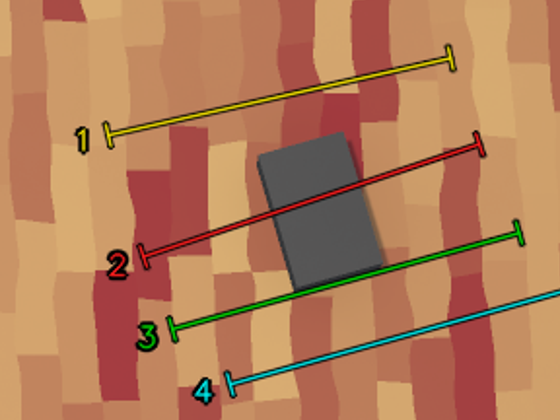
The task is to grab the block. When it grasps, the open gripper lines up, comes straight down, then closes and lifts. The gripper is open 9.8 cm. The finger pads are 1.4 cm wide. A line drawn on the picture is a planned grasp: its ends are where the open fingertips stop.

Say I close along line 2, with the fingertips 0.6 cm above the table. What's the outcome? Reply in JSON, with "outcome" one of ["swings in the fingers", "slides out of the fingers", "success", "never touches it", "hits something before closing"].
{"outcome": "success"}
